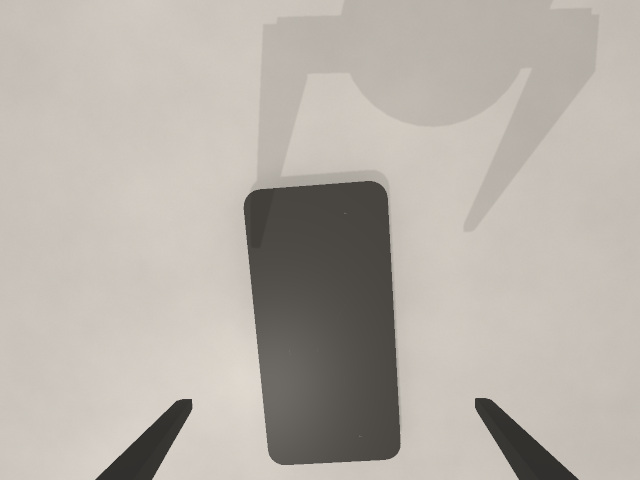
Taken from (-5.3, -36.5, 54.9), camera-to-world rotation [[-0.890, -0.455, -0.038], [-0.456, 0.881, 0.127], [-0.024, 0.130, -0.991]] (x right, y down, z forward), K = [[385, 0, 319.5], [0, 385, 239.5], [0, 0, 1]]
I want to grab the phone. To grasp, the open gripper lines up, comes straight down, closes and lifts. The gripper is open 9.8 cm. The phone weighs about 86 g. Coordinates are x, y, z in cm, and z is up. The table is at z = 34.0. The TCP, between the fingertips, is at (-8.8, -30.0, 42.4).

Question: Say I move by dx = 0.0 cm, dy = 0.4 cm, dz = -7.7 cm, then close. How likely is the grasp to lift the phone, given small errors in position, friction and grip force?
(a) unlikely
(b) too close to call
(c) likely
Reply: b

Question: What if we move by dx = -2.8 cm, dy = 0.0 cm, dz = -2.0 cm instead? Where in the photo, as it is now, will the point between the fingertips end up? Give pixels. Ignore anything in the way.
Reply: (394, 406)

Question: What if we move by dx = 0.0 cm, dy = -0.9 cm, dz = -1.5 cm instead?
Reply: (342, 361)

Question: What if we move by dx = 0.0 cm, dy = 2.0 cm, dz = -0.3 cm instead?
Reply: (306, 444)

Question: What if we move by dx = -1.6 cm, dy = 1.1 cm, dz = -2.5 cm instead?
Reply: (353, 410)

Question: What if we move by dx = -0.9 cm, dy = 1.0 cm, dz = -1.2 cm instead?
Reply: (340, 417)

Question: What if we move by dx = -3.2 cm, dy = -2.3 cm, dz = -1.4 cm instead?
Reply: (435, 370)
